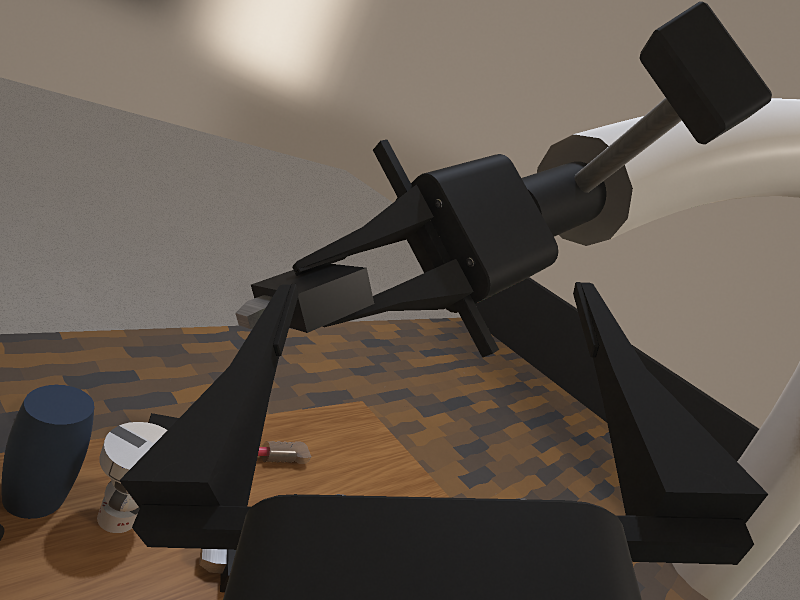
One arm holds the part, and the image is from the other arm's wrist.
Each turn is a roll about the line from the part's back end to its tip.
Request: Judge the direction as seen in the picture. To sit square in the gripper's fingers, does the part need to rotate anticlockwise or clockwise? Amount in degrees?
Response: anticlockwise, 28°

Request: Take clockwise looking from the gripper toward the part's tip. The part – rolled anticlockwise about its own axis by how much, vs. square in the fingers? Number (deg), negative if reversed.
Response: 28

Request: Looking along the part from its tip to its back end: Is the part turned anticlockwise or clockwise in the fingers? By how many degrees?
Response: clockwise, 28°
